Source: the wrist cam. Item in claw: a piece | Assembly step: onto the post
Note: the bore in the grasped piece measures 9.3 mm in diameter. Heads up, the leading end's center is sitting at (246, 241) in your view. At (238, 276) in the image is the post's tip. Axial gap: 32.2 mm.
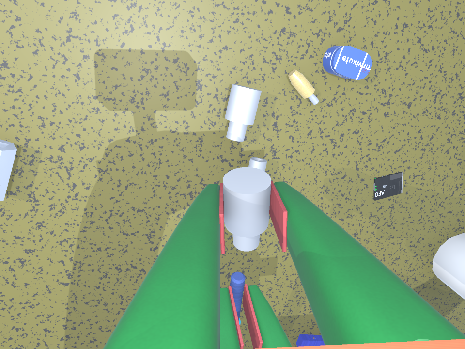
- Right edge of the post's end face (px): (243, 276)
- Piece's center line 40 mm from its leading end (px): (246, 182)
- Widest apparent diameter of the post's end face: 10 px
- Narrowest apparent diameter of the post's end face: 8 px
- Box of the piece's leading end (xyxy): [232, 232, 259, 251]
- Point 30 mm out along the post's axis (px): (242, 240)
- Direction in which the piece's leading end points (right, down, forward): [0.01, 0.84, 0.55]
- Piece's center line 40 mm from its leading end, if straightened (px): (254, 182)
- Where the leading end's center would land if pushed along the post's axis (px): (240, 280)

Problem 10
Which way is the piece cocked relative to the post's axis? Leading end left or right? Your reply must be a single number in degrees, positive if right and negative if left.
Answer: +5

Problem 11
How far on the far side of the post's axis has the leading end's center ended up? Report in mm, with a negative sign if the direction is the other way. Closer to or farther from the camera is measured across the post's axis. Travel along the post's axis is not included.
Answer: -2.7

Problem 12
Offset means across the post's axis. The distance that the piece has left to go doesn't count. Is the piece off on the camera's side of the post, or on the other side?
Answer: the camera's side
